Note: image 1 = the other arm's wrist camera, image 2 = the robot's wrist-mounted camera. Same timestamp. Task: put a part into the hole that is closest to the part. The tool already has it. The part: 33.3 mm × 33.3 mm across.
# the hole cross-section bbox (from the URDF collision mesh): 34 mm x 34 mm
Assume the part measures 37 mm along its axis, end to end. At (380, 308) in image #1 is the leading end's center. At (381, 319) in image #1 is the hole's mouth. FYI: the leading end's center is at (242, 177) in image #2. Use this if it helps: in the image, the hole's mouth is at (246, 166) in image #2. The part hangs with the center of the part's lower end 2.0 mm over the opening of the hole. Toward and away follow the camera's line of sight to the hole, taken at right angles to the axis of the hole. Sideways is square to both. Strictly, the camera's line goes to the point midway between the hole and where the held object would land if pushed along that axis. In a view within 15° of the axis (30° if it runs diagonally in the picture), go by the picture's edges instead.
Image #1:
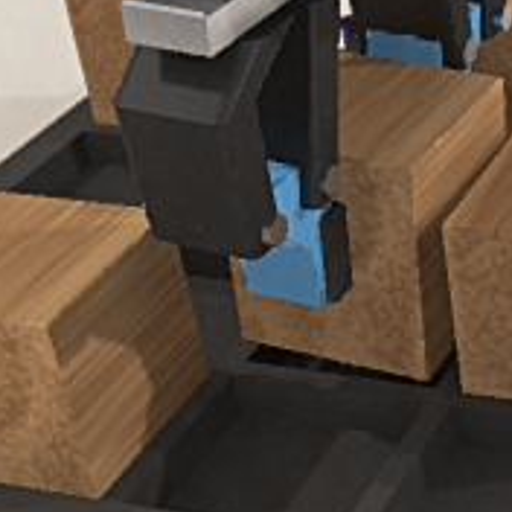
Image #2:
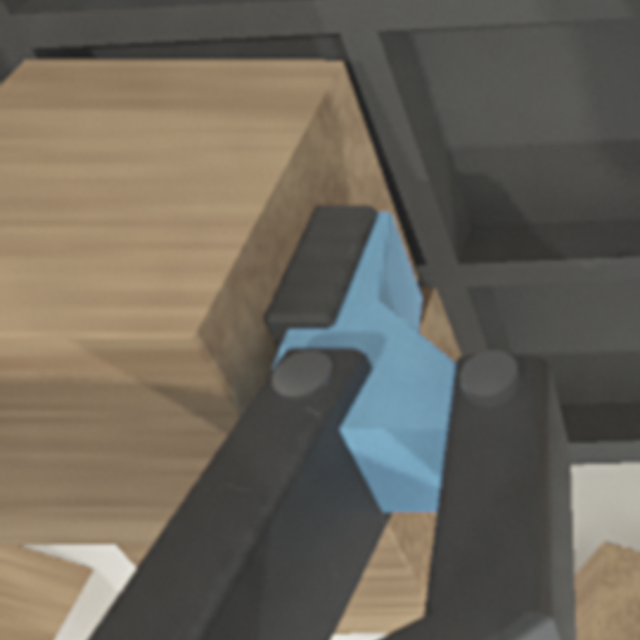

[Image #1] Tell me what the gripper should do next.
Tilt the part's tail end 2.8° left, pivoting on its leading end. Twist it 3.4° counterclockwise, as seen from its tail end. Then slide it straight in.
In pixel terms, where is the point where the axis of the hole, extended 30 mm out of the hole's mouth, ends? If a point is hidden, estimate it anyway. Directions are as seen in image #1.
(356, 158)
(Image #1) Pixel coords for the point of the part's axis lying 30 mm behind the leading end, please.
(365, 147)
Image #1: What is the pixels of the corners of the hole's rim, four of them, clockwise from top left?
(332, 258), (510, 279), (436, 388), (244, 361)
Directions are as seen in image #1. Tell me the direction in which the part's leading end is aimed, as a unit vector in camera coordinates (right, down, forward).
[0.01, 0.80, 0.60]
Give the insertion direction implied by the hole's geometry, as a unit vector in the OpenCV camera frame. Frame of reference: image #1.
[0.06, 0.81, 0.58]
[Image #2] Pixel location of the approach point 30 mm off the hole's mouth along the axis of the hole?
(120, 358)
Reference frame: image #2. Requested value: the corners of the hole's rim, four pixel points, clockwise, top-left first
(30, 48), (339, 32), (427, 265), (170, 276)
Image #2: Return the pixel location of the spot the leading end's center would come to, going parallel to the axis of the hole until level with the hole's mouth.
(249, 167)
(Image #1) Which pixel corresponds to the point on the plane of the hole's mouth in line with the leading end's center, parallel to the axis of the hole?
(382, 318)
